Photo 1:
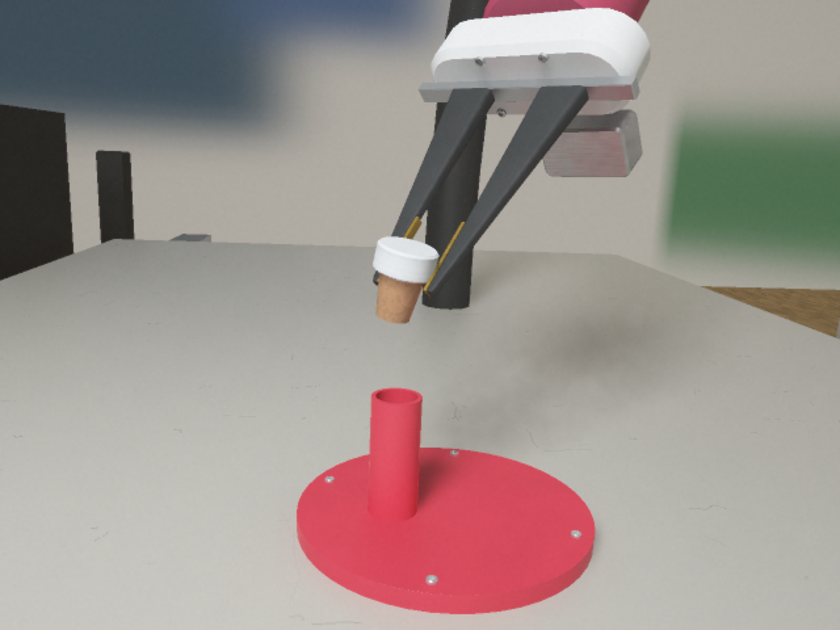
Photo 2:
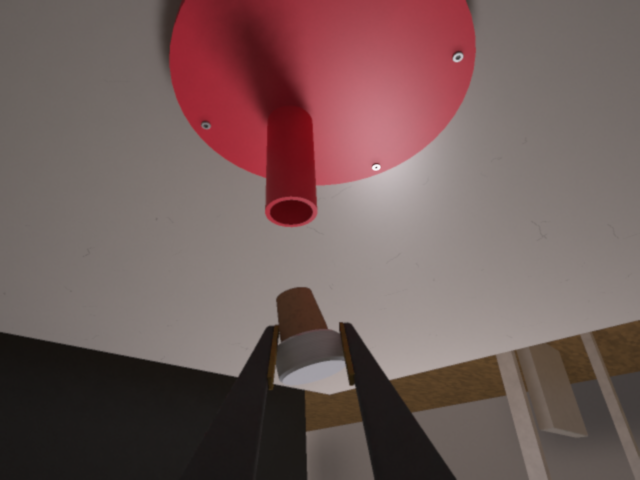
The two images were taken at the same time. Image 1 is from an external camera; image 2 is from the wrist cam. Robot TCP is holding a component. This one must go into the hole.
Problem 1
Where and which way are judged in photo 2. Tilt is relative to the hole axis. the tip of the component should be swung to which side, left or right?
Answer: right
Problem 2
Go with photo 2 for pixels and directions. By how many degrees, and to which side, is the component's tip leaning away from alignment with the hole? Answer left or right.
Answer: 13 degrees, left
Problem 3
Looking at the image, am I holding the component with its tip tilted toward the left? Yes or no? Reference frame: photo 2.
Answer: Yes
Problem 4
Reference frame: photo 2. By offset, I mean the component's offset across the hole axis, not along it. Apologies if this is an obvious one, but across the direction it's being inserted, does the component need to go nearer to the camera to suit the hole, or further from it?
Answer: nearer
